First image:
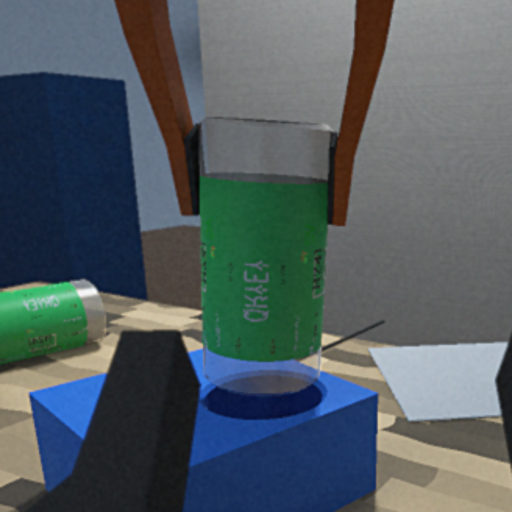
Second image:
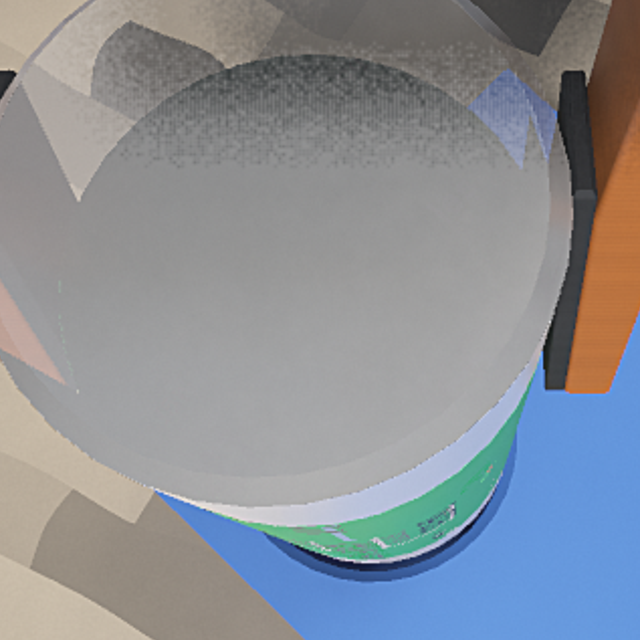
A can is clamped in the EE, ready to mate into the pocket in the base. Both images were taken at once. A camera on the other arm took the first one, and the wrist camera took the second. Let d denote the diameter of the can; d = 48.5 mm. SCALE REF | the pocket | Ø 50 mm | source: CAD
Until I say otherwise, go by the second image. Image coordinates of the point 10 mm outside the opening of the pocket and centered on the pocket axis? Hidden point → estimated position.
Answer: (372, 426)

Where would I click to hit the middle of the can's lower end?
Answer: (374, 427)

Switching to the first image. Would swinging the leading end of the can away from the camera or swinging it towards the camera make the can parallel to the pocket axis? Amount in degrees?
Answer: Towards, 1°

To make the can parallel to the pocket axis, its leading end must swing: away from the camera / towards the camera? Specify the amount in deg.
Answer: Towards, 1°

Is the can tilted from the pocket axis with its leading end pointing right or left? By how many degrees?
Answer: Left, 3°

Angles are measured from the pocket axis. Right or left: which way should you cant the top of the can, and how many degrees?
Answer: Left, 3 degrees

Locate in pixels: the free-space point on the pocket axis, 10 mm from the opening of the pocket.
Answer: (262, 370)

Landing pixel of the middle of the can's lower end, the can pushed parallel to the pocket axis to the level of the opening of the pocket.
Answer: (262, 392)

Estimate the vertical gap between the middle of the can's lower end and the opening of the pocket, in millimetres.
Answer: 8.1 mm

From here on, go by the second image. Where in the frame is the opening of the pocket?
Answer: (373, 436)

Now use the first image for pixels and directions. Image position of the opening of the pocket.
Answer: (263, 392)

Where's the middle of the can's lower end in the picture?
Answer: (262, 374)

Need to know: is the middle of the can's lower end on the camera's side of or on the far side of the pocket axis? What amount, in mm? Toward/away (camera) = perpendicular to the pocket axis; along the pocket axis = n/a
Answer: Camera's side, 0.2 mm

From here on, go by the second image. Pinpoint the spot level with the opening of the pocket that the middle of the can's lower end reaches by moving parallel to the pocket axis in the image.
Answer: (375, 435)

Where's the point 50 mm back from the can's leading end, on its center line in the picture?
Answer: (341, 356)
